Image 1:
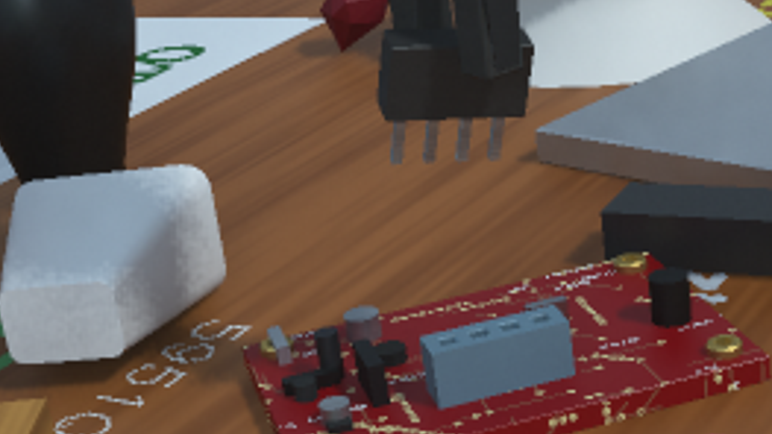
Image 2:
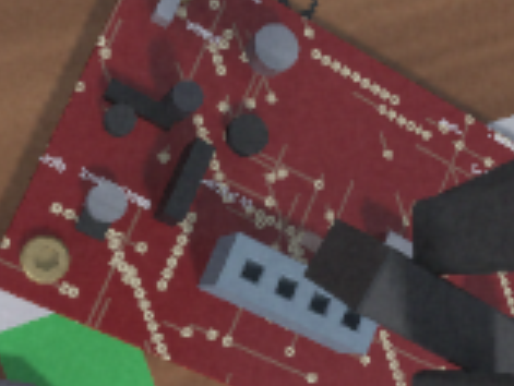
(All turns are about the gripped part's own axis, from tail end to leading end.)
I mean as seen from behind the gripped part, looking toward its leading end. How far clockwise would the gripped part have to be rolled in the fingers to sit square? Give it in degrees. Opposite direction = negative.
-25

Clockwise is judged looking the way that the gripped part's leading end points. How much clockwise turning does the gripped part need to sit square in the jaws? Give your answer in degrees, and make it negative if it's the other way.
-25

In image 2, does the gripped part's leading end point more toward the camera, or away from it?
away

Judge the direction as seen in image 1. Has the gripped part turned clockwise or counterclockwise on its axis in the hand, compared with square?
clockwise

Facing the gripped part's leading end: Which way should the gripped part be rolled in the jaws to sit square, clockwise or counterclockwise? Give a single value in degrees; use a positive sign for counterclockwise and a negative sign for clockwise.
-25
